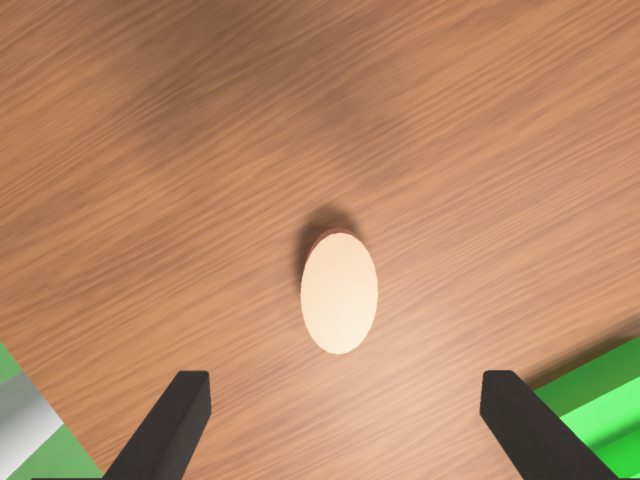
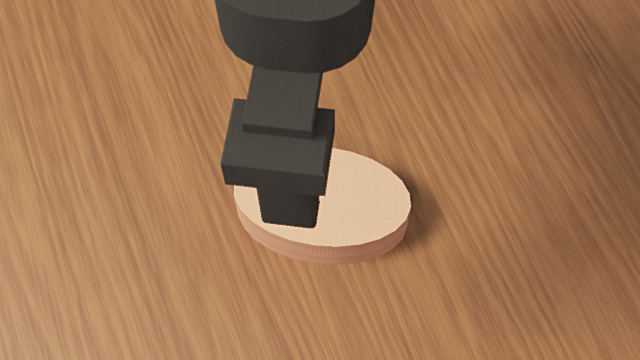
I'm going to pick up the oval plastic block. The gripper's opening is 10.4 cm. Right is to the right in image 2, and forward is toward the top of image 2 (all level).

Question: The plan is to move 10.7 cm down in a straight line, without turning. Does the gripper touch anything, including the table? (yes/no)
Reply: no
